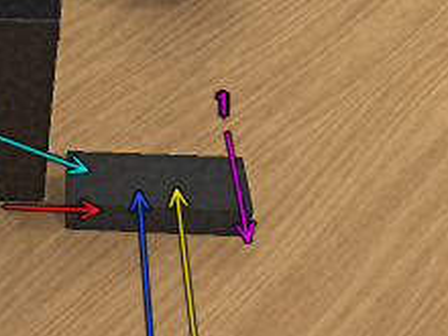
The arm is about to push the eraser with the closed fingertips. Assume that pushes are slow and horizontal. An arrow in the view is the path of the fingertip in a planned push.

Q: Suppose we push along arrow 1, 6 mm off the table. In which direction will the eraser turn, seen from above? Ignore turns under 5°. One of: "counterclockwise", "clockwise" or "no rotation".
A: clockwise
